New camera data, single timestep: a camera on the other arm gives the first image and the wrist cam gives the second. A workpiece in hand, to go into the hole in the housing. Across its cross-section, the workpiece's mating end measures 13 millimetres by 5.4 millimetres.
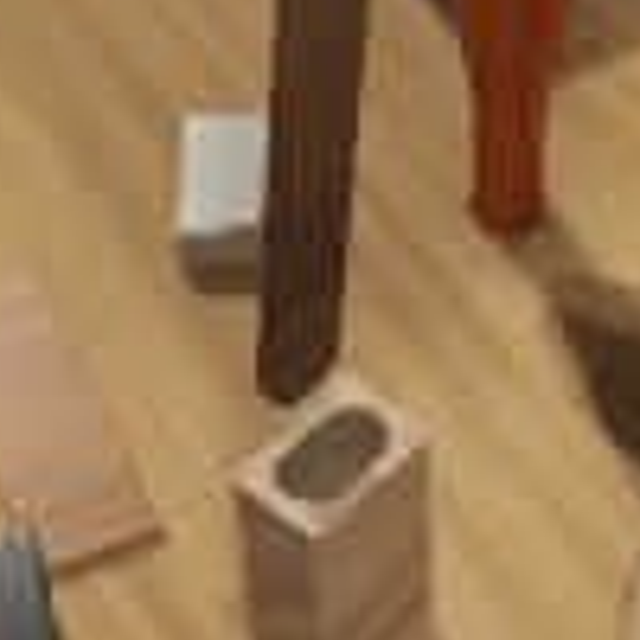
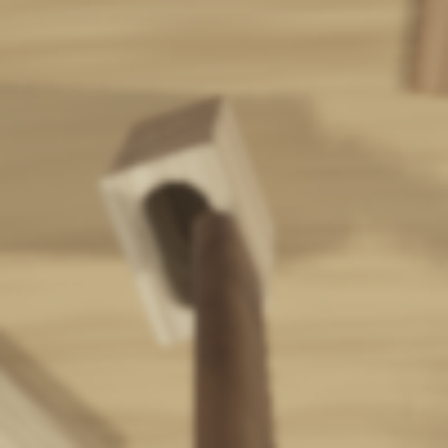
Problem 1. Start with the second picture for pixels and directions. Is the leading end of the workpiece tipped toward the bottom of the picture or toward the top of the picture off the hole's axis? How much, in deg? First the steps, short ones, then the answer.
Leading end at [227, 247]
30 mm back along its center line: [232, 350]
If it were straight, that would be at [217, 313]
The difference has a component of 37.6 px toward the bottom of the picture
At about 9.37 px/mm, that's 37.6 / 9.37 = 4.0 mm
Its back end leans asin(4.0 / 30) = 8° that way, so its leading end points toward the top of the picture
Answer: up, 8 degrees
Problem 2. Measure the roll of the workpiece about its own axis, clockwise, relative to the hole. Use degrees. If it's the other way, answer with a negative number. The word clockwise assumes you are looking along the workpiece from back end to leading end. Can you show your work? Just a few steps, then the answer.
Across its leading end, its midline runs from [214, 251] to [240, 242]
Matched to the hole, that would run from [214, 251] to [240, 243]
So it's rolled about 1° anticlockwise
Answer: -1
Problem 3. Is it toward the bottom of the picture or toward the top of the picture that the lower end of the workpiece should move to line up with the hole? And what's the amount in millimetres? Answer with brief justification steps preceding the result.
Leading end at [227, 247], hole at [185, 246]
Gap along the axis ≈ 8.2 mm
Pushed straight in, it lands at [229, 232]
Its miss has a component of 14.2 px toward the top of the picture
Scale that way ≈ 7.89 px/mm
Offset = 14.2 / 7.89 = 1.8 mm
Answer: down, 1.8 mm
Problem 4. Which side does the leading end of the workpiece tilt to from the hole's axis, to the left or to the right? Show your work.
Leading end at [227, 247]
30 mm back along its center line: [232, 350]
If it were straight, that would be at [217, 313]
The difference has a component of 14.4 px to the right
At about 9.78 px/mm, that's 14.4 / 9.78 = 1.5 mm
Its back end leans asin(1.5 / 30) = 3° that way, so its leading end points to the left
Answer: left
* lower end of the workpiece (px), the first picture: [296, 391]
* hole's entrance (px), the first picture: [331, 454]
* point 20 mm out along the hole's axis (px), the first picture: [325, 352]
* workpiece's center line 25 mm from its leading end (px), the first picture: [306, 240]
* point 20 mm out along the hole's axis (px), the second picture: [176, 285]
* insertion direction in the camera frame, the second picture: [0.05, -0.43, 0.90]
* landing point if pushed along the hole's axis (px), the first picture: [299, 431]
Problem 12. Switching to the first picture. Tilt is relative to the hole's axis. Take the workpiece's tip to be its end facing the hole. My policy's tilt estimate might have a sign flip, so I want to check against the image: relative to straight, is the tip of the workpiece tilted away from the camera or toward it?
The tip is tilted toward the camera.
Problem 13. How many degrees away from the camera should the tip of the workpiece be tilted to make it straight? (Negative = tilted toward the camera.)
6°
